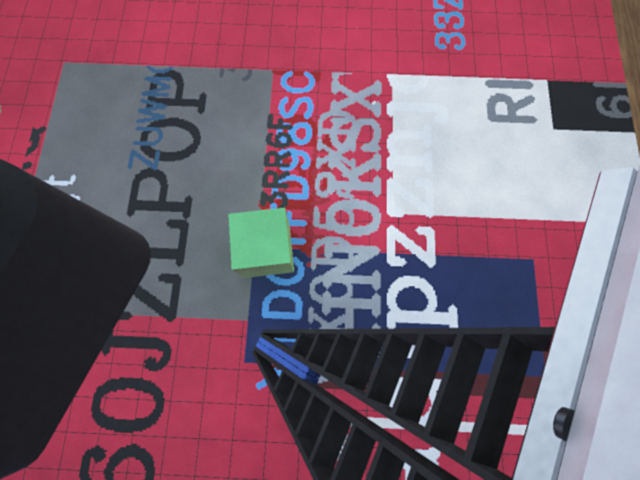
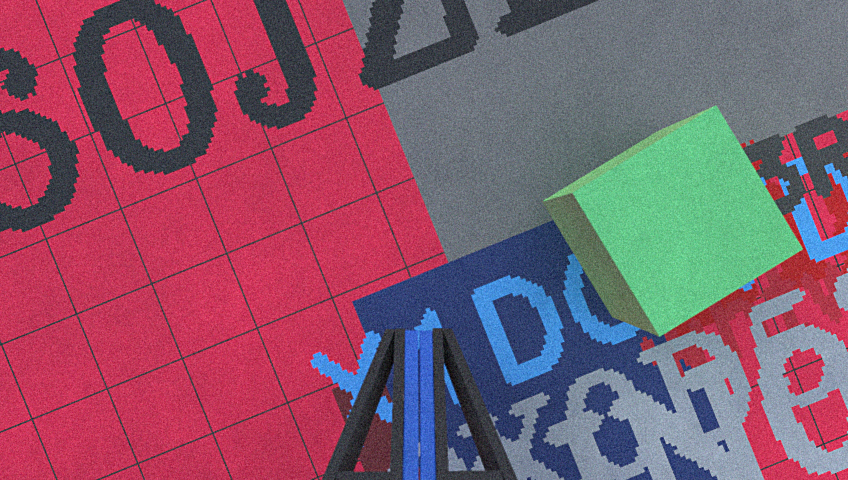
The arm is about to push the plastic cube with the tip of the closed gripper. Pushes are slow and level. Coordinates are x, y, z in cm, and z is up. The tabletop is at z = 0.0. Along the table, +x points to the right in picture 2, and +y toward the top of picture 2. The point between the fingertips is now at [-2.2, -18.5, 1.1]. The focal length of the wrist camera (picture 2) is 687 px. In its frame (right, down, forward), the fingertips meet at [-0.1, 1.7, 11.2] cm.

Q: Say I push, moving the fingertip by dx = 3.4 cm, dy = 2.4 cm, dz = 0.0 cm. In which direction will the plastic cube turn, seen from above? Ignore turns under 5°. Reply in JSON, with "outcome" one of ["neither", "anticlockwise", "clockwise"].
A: {"outcome": "clockwise"}

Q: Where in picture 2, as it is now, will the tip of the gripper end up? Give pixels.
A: [628, 196]

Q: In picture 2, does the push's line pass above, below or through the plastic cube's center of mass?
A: Above it
